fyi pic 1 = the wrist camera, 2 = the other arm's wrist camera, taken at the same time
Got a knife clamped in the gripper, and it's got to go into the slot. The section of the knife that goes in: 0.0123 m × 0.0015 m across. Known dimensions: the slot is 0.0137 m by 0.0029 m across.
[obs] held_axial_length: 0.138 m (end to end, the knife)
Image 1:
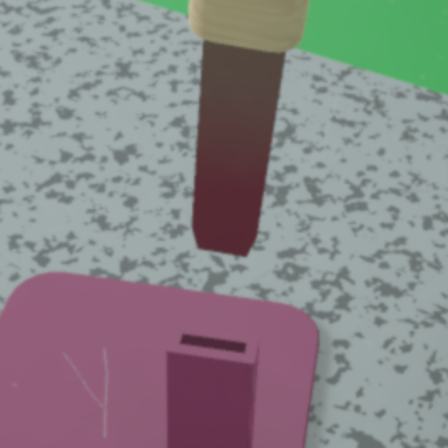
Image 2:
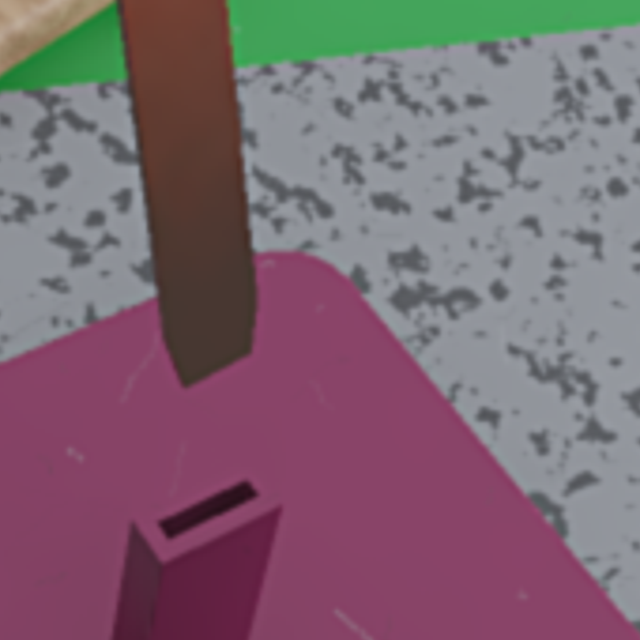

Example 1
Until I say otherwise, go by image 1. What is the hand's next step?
Tilt the knife's upper end 2.2° left and 15.2° away from the camera, pivoting on its tip. Move the knife 1 mm left and 2 mm away from the camera. Then slide it straight in.
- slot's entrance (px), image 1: [213, 343]
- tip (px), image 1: [222, 251]
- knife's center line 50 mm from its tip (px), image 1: [241, 79]
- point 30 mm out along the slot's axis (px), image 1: [216, 236]
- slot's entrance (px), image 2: [208, 509]
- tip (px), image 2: [216, 369]
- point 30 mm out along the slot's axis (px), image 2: [238, 366]
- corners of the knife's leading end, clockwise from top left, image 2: [181, 386], [248, 350], [251, 353], [184, 389]
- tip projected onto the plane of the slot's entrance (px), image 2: [190, 502]
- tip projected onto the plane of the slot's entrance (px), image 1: [218, 351]

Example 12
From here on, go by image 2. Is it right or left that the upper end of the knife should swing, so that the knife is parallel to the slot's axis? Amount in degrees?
right, 13.2°

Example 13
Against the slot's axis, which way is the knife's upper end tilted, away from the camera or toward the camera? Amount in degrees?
away, 7.8°

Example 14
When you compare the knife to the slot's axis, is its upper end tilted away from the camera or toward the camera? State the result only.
away
